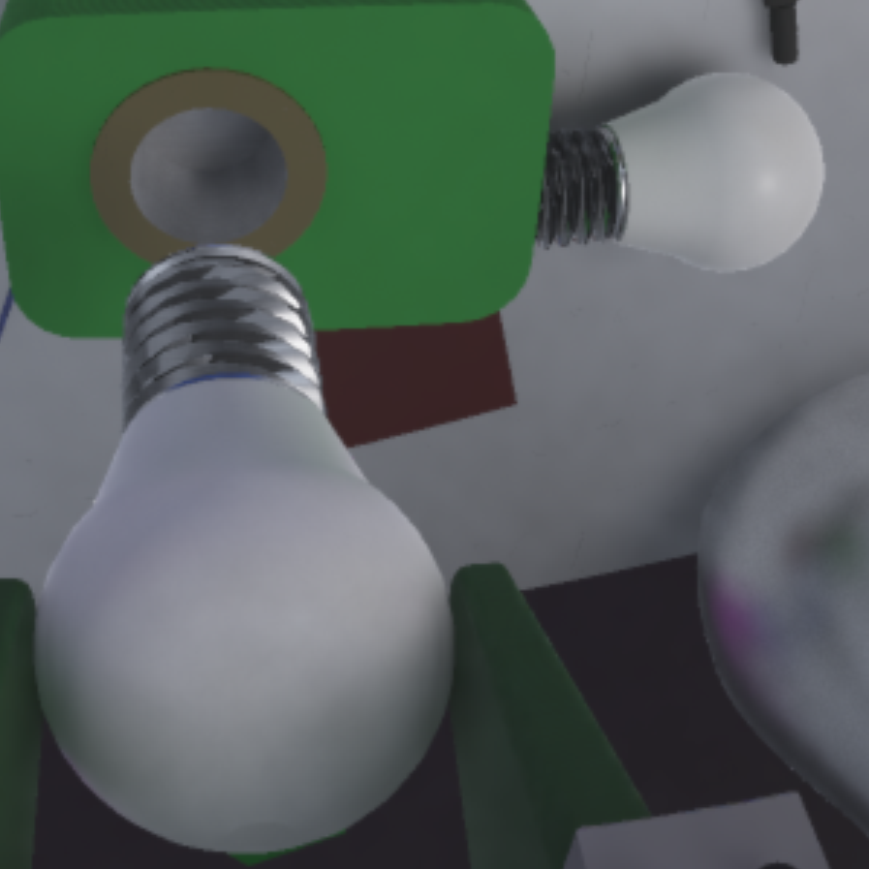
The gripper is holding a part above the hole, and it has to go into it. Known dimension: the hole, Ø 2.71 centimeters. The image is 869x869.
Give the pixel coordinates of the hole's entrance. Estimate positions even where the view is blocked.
(208, 178)
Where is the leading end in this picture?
(215, 311)
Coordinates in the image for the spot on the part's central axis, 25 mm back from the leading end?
(226, 447)
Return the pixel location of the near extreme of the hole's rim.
(205, 108)
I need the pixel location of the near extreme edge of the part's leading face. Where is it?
(212, 245)
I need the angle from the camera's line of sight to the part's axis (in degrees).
42
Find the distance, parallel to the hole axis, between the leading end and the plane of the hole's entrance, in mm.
44.9 mm
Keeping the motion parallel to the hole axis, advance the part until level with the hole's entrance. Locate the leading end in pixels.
(208, 152)
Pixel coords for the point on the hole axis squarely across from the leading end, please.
(216, 340)
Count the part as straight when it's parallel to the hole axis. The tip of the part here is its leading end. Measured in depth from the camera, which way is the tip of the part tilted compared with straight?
Toward the camera
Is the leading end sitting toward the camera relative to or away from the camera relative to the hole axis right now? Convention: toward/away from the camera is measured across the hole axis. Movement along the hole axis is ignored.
toward
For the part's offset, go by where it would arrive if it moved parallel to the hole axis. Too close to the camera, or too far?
Too close.
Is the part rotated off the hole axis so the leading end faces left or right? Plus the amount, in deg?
1° left
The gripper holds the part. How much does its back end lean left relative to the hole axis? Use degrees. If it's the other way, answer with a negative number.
-1
